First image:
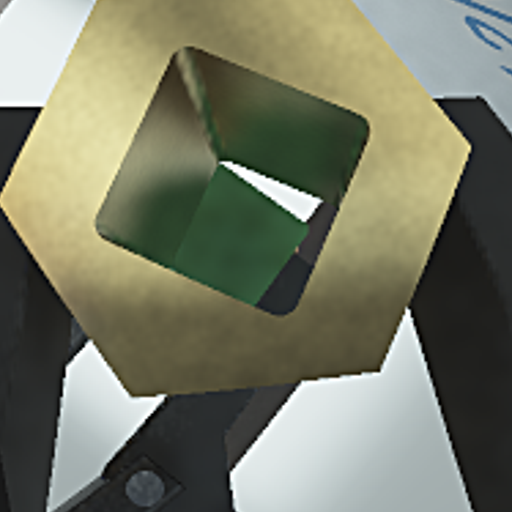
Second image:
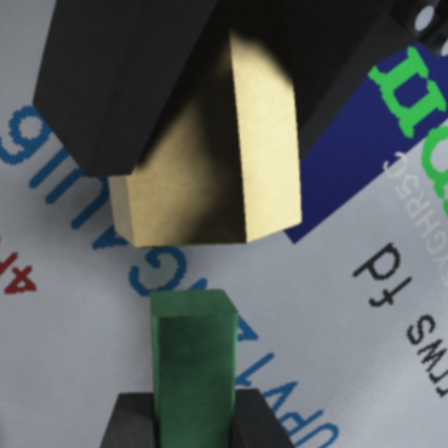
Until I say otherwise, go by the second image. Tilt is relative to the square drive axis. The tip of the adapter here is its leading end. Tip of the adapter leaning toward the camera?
No
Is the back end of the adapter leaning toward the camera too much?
Yes
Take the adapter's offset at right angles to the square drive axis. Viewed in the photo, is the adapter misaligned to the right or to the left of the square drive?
Right
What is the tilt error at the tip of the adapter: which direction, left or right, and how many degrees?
Right, 5°
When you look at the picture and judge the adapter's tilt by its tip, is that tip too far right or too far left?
The tip is too far right.
